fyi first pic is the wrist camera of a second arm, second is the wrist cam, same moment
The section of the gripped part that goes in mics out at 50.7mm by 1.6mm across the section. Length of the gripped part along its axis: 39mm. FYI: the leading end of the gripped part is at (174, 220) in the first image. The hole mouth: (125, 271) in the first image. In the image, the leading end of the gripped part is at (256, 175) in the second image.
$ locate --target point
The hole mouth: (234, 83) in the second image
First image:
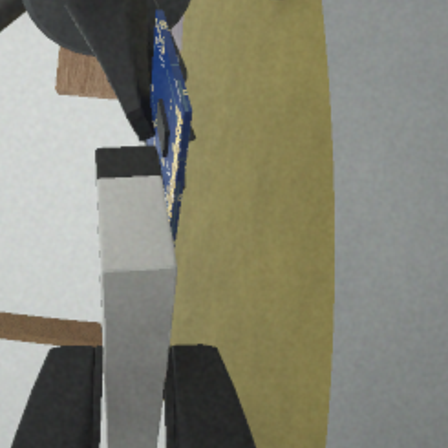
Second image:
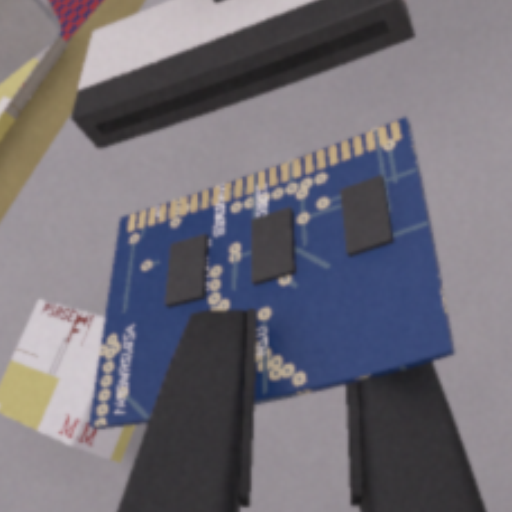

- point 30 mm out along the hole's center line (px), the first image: (116, 164)

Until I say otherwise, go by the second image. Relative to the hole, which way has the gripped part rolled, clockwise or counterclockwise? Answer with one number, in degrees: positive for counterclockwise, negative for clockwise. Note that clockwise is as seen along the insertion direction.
2

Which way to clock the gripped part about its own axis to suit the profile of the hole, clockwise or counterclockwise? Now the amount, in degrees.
clockwise, 2°

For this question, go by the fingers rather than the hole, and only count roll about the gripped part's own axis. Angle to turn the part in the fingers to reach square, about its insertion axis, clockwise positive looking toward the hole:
+26°

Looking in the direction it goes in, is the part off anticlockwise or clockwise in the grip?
anticlockwise
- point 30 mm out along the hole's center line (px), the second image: (229, 236)
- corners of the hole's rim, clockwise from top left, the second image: (94, 125), (384, 19), (390, 31), (103, 135)
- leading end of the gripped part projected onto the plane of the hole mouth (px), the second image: (255, 125)

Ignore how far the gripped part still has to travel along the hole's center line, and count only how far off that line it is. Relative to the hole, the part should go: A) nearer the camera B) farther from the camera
A

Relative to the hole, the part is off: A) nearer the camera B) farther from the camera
B
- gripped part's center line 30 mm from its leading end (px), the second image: (255, 343)
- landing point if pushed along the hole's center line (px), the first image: (182, 264)
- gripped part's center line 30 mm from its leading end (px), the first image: (157, 127)
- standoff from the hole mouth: 1.1 cm
